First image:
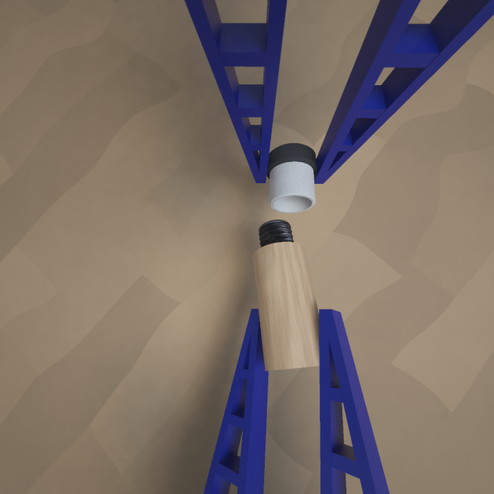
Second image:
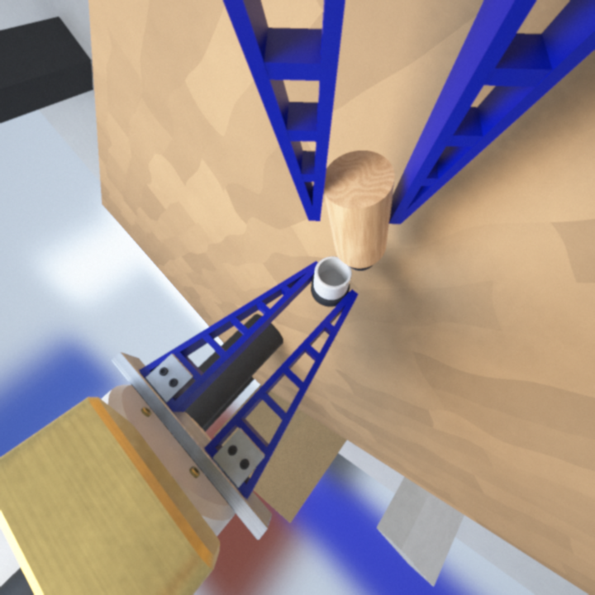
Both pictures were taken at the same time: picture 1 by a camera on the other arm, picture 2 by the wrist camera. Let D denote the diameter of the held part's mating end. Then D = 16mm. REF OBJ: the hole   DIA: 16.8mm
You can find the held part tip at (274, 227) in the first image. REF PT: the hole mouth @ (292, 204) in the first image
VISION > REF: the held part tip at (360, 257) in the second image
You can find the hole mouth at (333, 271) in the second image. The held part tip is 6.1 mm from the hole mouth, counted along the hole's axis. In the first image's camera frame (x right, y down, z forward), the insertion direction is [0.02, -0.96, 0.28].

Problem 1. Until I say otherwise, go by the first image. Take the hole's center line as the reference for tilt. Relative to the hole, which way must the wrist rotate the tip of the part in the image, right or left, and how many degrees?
Right, 7.7 degrees
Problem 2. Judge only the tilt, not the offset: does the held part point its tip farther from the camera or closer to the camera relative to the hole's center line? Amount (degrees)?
Farther, 10.3 deg
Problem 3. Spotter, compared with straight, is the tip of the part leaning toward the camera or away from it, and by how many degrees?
Away from the camera, 10.3°
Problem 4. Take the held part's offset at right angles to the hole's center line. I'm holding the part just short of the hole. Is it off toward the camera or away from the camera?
It's off away from the camera.
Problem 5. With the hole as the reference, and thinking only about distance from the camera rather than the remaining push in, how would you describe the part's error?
Further from the camera than the target
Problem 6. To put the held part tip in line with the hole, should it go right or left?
Right
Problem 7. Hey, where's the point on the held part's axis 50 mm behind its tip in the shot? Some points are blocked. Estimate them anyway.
(292, 338)
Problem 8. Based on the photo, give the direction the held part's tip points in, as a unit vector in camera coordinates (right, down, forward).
[-0.09, -0.88, 0.46]
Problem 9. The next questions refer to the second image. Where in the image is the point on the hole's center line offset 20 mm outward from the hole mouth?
(337, 252)
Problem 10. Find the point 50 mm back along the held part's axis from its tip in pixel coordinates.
(358, 197)
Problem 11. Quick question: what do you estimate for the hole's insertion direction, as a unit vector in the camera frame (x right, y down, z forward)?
[0.00, 0.41, 0.91]
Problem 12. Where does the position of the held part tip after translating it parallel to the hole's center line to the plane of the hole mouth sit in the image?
(358, 263)
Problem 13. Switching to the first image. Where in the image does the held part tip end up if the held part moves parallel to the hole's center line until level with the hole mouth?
(274, 215)
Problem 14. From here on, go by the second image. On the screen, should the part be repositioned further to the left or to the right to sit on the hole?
It should be repositioned further to the left.
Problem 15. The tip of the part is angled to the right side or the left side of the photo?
It is angled to the right side.
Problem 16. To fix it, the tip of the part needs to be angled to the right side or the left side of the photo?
It needs to be angled to the left side.
